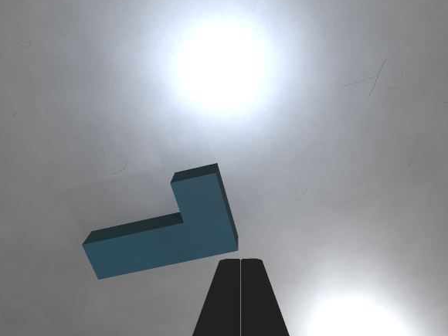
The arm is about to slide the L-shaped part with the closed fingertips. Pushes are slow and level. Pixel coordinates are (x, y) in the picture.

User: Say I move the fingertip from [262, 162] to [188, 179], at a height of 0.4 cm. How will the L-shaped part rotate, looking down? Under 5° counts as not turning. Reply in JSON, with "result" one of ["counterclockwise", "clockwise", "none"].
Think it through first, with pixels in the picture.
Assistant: In the picture, it goes mostly left.
The center of mass is at [171, 230].
The push's line passes above the center of mass.
Pushing left, above the center of mass, turns it counterclockwise.
Answer: {"result": "counterclockwise"}
